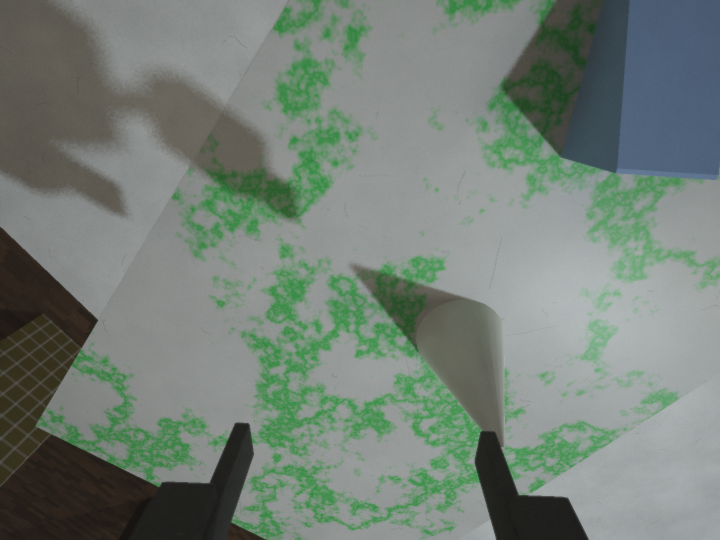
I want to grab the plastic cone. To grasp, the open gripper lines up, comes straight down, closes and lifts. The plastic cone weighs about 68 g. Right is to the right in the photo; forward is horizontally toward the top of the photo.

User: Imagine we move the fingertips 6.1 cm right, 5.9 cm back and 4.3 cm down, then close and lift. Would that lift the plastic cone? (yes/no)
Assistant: no

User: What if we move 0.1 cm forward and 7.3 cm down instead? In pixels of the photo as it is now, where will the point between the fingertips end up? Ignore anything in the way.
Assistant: (366, 330)

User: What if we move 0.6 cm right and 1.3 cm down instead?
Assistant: (380, 414)

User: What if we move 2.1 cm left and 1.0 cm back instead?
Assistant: (310, 458)
